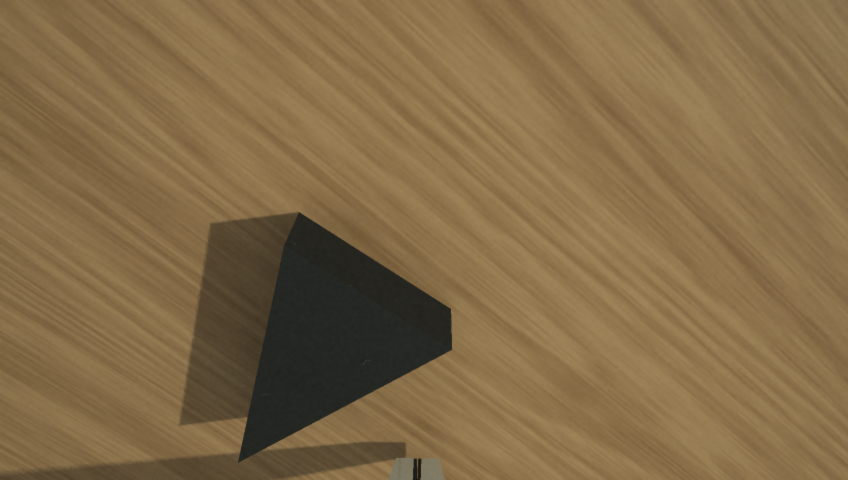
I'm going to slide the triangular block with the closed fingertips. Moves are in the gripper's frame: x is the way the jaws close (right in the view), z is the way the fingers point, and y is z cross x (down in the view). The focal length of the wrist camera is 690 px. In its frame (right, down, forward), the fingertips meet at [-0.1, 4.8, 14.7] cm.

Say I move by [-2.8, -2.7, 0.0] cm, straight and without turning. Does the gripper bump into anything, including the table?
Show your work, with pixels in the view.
Path of the gripper's tip: [417, 466] to [272, 359]
Height above the table: 0.6 cm to 0.6 cm
After 2.2 cm, a finger hits the triangular block at [304, 425].
Answer: Yes

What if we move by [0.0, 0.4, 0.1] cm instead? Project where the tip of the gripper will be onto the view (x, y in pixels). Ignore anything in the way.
[417, 475]
